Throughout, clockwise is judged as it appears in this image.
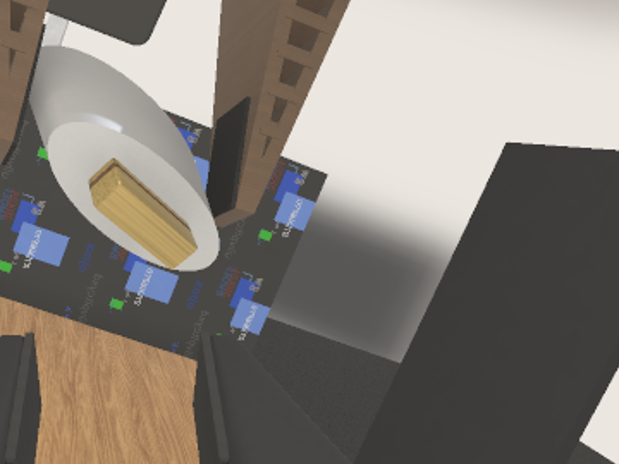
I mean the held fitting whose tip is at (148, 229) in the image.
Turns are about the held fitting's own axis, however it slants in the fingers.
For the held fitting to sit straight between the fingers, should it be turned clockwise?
no
